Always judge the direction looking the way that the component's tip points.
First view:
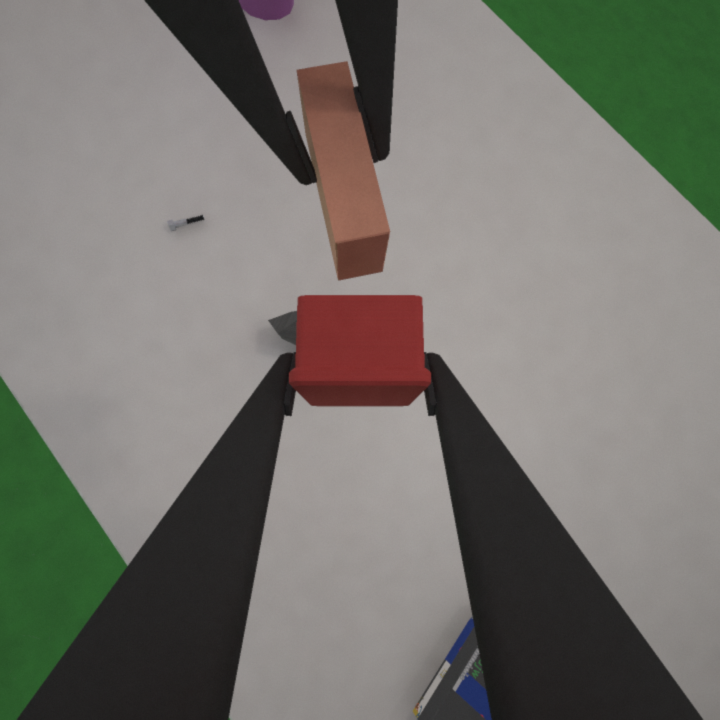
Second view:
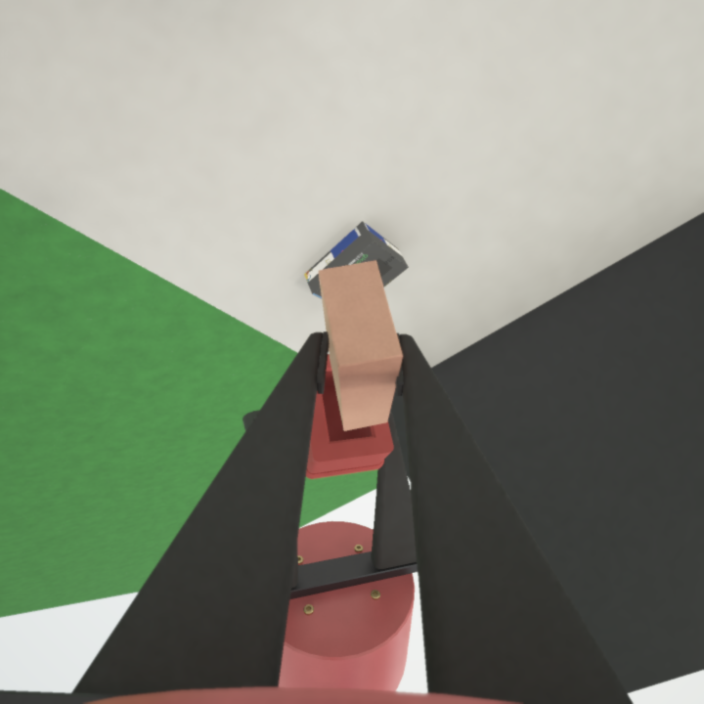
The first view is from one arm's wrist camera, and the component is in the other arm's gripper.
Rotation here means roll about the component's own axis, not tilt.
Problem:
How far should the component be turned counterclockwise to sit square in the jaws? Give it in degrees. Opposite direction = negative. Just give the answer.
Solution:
-13
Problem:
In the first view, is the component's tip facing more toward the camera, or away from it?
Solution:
toward
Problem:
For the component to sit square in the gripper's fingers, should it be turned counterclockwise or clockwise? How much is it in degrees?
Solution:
clockwise, 13°
